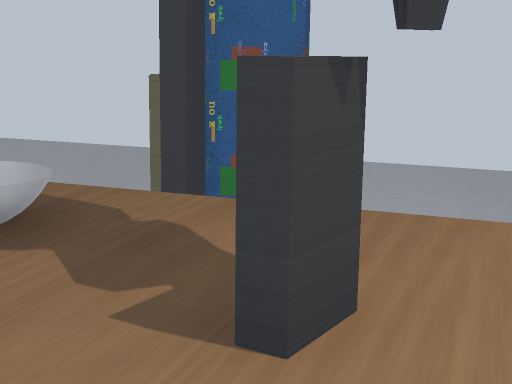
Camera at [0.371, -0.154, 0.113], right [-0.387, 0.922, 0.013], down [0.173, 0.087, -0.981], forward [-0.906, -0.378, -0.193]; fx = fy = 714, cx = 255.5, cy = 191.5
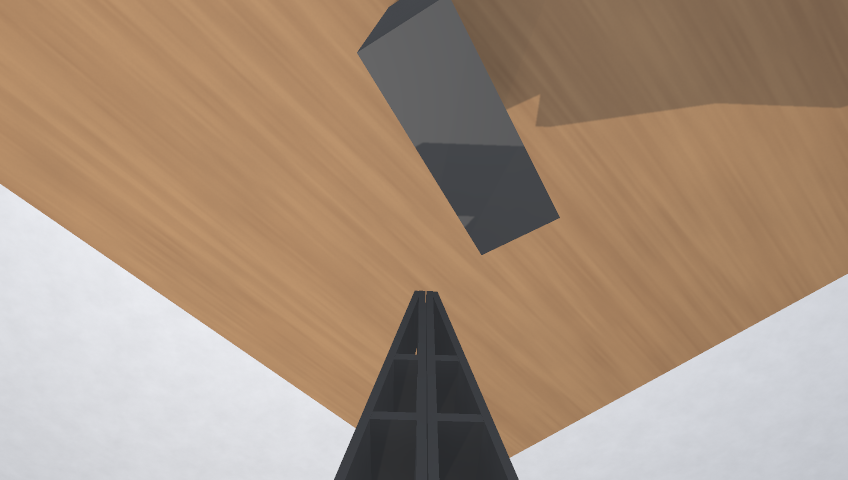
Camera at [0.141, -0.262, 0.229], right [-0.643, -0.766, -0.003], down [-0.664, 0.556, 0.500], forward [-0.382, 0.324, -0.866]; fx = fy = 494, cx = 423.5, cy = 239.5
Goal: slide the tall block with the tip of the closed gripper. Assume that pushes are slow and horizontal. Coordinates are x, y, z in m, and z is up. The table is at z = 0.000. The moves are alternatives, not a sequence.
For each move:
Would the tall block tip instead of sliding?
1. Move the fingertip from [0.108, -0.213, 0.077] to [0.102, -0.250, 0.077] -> Yes
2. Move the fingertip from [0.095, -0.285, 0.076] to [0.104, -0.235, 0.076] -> Yes
